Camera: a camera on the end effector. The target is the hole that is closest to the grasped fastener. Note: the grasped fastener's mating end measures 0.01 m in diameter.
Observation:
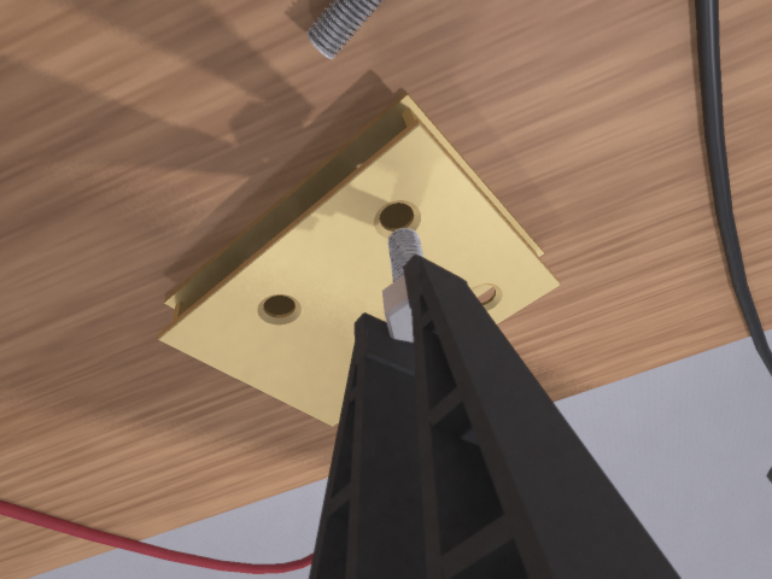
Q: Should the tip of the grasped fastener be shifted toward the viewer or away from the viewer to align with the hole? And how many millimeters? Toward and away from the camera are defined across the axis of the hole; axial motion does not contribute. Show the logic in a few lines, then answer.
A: Tip at (403, 240), hole at (397, 220)
Gap along the axis ≈ 10.2 mm
Pushed straight in, it lands at (398, 220)
Its miss has a component of 0.4 px away from the viewer
Scale that way ≈ 2.52 px/mm
Offset = 0.4 / 2.52 = 0.2 mm
So: 0.2 mm toward
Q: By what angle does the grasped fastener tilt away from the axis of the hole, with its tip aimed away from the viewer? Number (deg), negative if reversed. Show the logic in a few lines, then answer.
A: If it were straight, the grasped fastener would be seen about 40° from end-on
It's seen about 36° from end-on
Its back end leans 40 - 36 = 4° toward the viewer, so its tip points away from the viewer
So: 4
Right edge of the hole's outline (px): (414, 215)
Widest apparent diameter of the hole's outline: 35 px
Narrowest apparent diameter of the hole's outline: 28 px
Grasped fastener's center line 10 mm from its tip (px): (407, 260)
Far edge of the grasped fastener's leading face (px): (407, 252)
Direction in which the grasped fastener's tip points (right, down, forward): [-0.08, -0.64, 0.76]
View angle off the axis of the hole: 38°
